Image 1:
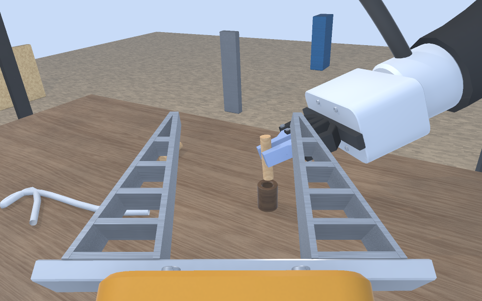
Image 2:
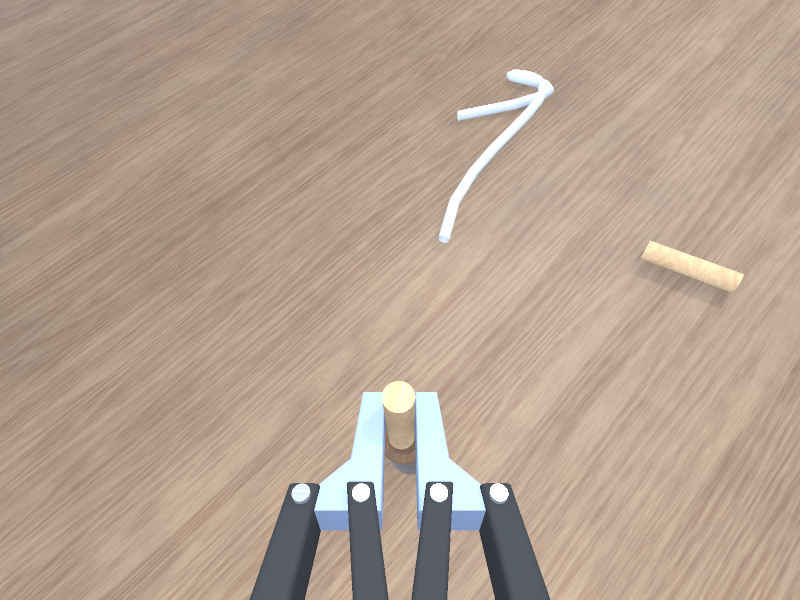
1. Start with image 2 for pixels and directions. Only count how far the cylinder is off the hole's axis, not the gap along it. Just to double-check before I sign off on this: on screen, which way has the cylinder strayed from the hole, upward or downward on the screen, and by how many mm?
Downward, 0.9 mm
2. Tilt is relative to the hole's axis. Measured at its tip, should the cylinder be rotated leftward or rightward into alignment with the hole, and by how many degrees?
Rightward, 6°
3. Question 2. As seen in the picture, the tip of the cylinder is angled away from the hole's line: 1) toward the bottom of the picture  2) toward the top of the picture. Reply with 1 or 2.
1
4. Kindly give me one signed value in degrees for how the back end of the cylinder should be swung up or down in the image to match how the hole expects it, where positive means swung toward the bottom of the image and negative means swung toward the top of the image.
+2°
